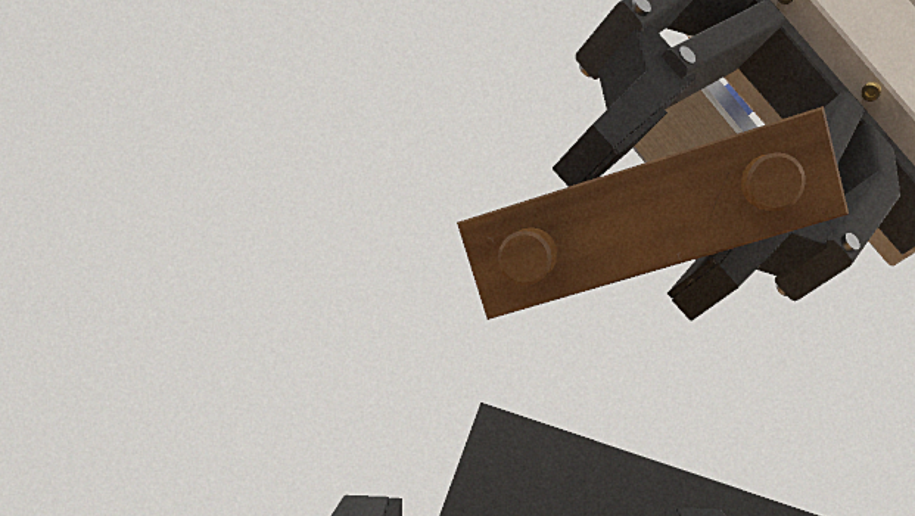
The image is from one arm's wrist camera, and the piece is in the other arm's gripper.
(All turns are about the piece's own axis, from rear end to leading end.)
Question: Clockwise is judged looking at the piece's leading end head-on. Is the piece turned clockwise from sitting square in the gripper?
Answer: yes
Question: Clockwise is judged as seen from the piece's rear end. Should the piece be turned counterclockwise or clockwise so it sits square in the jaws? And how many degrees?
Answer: 26° clockwise
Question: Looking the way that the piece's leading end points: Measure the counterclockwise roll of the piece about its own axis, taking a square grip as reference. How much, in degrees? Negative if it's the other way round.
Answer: 26
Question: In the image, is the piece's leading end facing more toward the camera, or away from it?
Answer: toward
